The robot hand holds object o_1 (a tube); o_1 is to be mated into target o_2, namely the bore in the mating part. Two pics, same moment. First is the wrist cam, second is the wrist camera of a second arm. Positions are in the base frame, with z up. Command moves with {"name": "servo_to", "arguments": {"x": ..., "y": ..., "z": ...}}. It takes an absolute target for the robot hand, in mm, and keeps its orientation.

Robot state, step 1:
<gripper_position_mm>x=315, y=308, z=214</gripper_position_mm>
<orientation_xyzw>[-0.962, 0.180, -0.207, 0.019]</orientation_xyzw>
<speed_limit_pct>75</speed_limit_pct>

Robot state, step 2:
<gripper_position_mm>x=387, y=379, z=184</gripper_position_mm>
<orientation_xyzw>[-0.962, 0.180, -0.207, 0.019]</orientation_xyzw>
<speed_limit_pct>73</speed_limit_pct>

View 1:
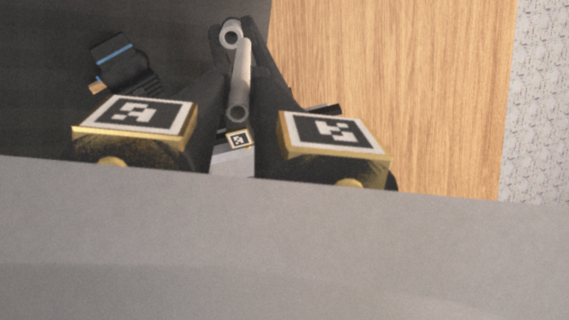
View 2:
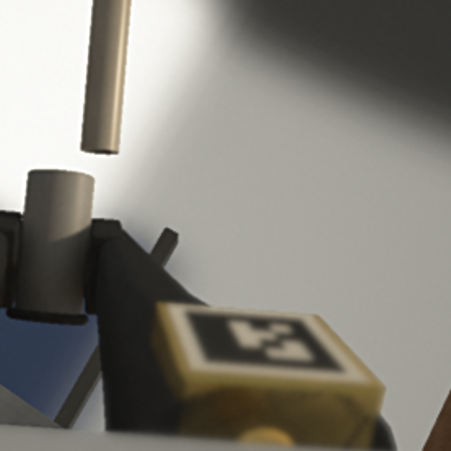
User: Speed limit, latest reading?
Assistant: 73%
